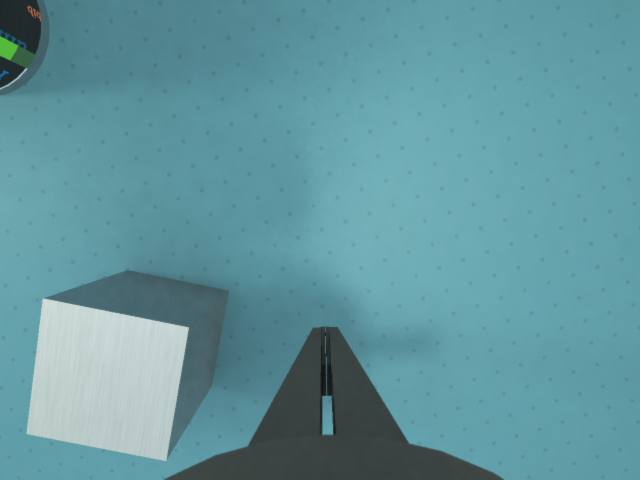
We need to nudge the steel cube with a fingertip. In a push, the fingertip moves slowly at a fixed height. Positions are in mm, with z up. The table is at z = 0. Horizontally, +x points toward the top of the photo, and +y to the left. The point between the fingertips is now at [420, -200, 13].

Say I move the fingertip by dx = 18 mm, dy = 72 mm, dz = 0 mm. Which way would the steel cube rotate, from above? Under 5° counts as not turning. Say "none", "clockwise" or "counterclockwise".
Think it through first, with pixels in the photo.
The push goes from [325, 338] to [174, 302].
In the photo, it goes mostly left.
The center of mass is at [143, 350]. Projected to the push's height, it's at [158, 338].
The push's line passes above the center of mass.
Pushing left, above the center of mass, turns it counterclockwise.
Answer: counterclockwise

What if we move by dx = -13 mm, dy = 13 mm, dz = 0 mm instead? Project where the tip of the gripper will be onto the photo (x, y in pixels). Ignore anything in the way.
[298, 364]

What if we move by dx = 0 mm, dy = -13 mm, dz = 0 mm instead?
[351, 338]

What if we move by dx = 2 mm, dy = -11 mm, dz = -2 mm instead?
[348, 332]
